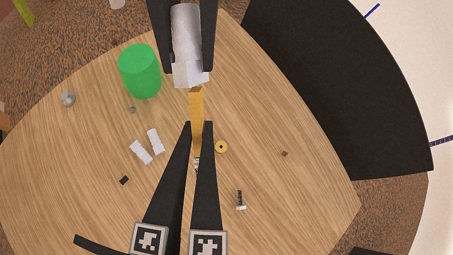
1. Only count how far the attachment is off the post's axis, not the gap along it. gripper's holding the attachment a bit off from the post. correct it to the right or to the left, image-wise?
to the right
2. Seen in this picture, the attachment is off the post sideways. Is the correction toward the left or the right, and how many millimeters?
Toward the right, 2.0 mm
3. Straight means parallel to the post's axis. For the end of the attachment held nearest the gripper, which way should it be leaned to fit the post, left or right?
right
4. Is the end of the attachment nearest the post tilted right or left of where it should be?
right
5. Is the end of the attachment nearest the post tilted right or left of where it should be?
right
